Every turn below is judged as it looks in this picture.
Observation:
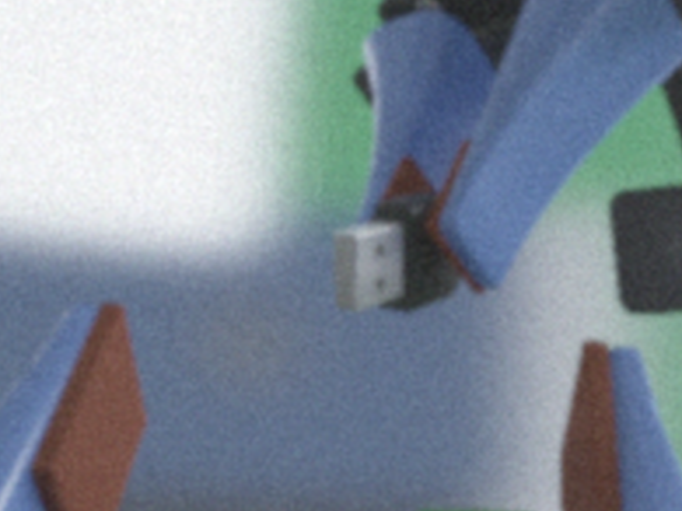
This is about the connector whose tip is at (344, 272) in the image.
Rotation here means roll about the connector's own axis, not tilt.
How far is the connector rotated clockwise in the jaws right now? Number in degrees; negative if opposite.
16
